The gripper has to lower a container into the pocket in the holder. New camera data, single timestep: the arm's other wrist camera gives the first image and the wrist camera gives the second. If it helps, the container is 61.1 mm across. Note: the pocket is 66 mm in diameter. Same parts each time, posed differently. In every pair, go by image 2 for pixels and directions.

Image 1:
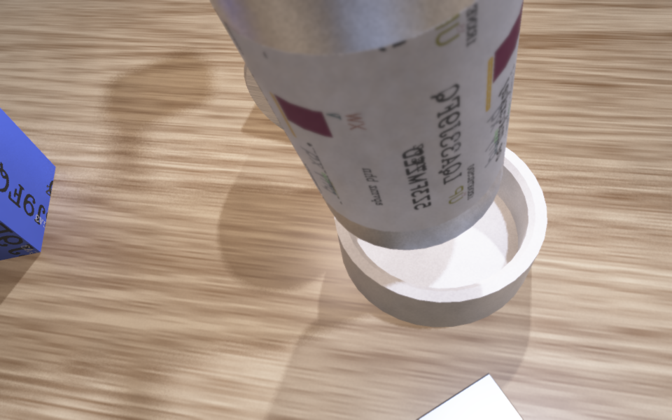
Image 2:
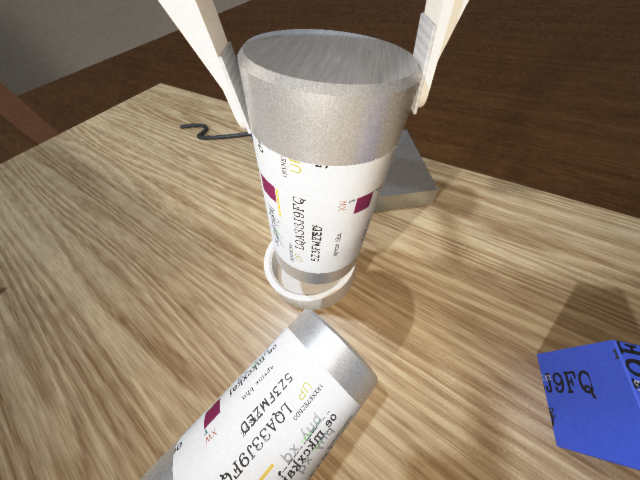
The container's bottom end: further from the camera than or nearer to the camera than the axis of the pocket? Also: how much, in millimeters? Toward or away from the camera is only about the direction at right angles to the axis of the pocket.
Nearer, 8.1 mm
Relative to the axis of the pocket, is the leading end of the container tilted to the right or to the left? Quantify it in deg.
Left, 10°
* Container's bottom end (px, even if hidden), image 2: (316, 248)
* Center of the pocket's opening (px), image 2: (309, 255)

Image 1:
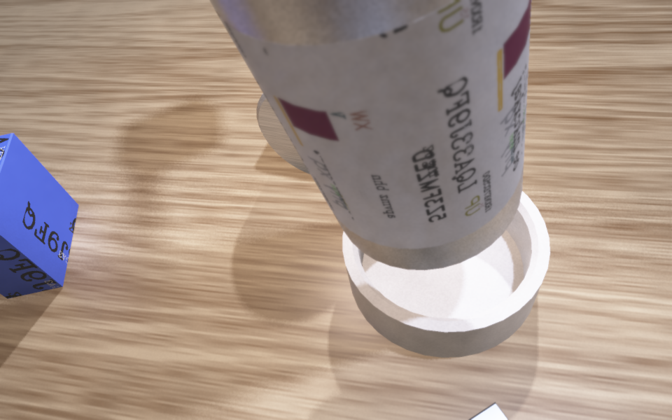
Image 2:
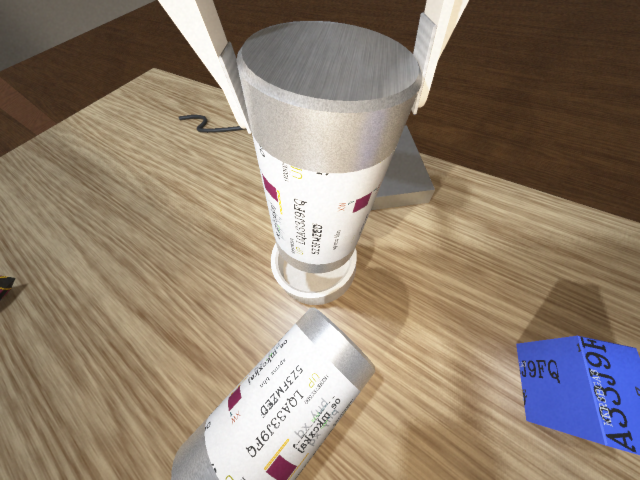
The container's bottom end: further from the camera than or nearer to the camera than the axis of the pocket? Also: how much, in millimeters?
Nearer, 3.1 mm
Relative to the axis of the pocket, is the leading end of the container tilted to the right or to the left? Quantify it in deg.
Left, 10°
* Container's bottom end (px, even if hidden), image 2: (316, 237)
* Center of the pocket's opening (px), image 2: (313, 255)

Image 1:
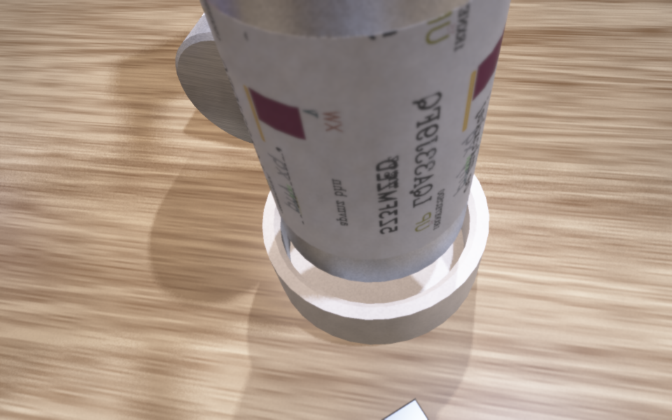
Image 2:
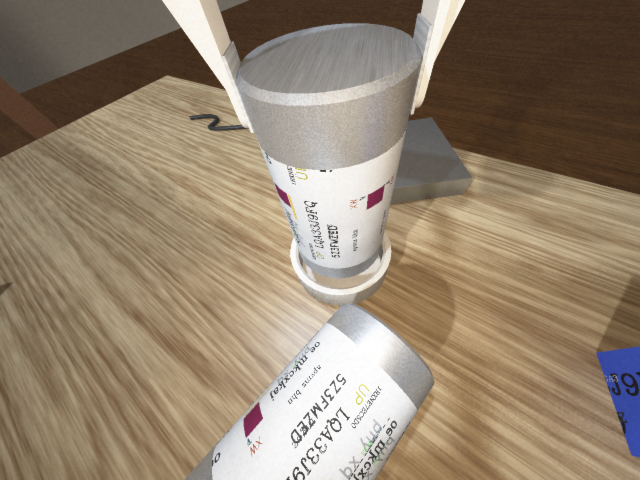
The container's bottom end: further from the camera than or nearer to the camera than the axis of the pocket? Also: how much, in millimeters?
0.0 mm
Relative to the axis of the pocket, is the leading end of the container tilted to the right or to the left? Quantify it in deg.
0°
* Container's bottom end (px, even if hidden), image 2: (339, 242)
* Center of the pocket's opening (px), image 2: (339, 247)
